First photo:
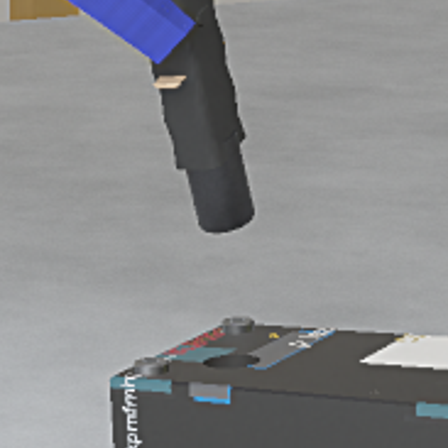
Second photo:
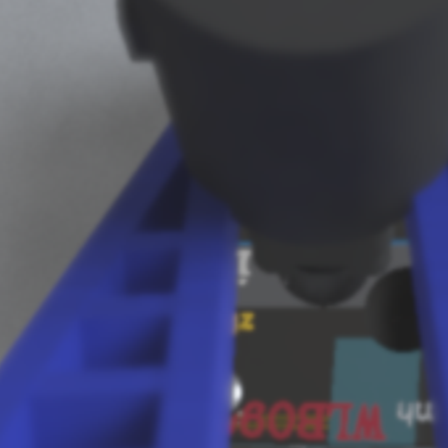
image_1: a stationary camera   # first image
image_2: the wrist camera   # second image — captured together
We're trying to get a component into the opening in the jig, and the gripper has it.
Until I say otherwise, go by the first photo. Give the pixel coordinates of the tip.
[227, 220]
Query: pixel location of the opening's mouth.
[231, 361]
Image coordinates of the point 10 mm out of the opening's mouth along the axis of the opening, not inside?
[229, 307]
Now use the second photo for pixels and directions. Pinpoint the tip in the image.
[323, 259]
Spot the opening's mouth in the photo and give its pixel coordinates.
[406, 309]
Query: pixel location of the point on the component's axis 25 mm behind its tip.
[321, 201]
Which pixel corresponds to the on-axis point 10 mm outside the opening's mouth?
[380, 289]
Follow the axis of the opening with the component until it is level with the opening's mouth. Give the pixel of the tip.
[395, 313]
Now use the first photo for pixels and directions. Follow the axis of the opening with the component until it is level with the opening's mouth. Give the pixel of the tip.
[232, 359]
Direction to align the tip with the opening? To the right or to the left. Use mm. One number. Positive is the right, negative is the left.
-0.2
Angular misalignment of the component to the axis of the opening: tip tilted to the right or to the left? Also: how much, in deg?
right, 10 deg
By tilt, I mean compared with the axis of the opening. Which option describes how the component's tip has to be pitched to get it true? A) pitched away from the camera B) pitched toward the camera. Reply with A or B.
B
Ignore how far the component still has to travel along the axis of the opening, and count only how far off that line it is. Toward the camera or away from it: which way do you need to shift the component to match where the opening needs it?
Toward
